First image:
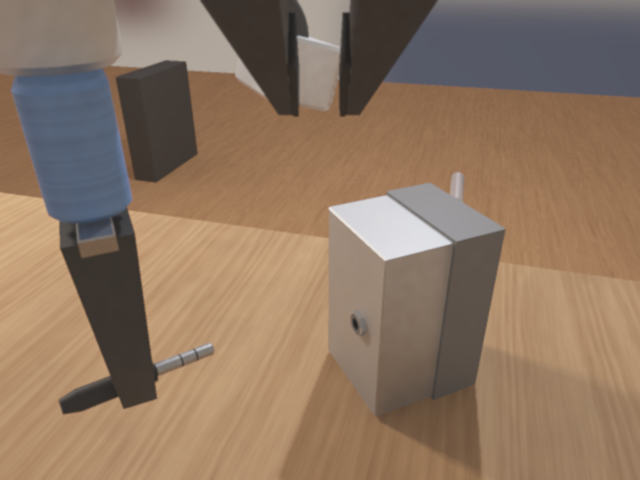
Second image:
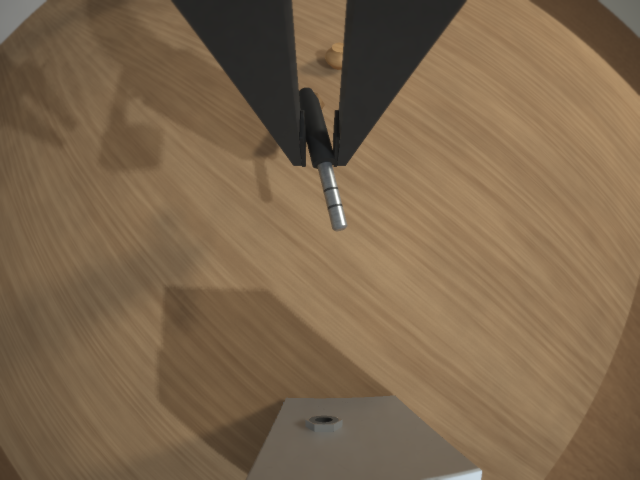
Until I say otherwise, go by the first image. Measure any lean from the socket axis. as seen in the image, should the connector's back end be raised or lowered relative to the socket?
it should be raised.
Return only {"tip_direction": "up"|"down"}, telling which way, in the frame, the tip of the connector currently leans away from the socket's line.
{"tip_direction": "up"}
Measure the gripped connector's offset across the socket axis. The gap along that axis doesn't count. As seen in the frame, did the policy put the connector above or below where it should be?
Above
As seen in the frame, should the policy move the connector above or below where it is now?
Below
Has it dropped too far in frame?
No
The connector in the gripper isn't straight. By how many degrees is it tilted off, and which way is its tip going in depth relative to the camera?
12°, tip away from the camera
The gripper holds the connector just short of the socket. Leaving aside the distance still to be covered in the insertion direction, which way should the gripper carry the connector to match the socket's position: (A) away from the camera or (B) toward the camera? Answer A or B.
B
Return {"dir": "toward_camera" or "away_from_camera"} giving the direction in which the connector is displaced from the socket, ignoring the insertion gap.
{"dir": "away_from_camera"}
